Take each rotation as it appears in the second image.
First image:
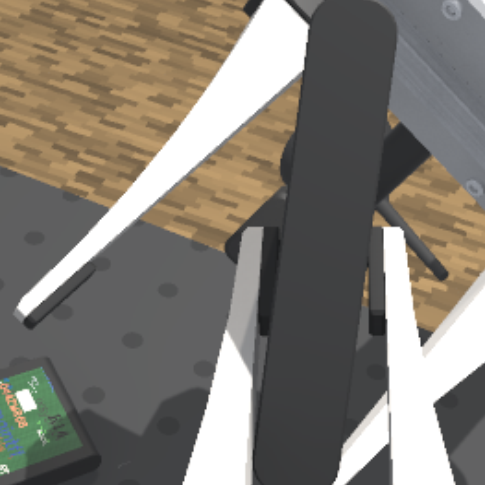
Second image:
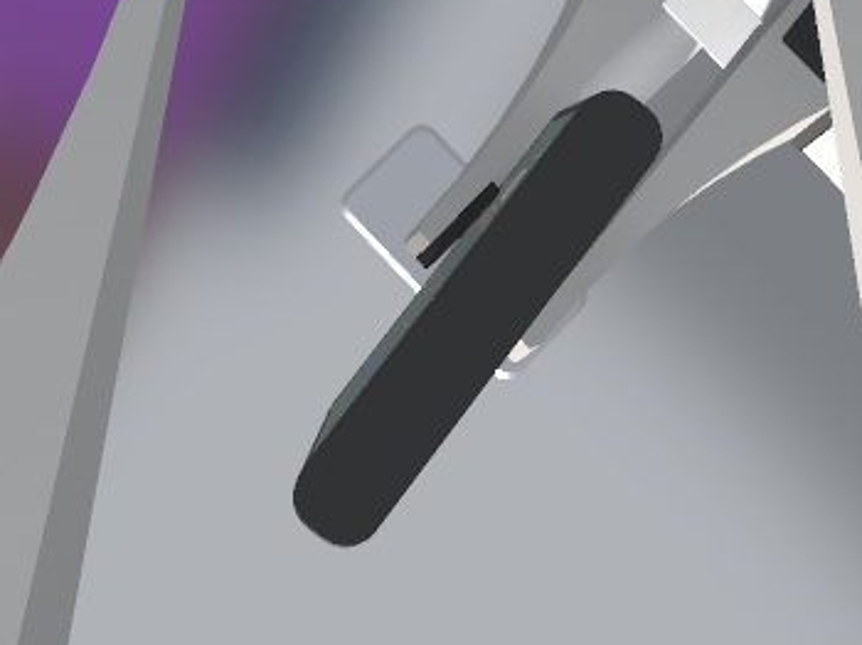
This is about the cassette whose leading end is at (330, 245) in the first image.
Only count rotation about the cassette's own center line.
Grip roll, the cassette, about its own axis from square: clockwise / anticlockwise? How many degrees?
8° anticlockwise
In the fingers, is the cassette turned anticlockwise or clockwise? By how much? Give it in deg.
8° anticlockwise
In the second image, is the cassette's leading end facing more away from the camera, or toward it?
Toward
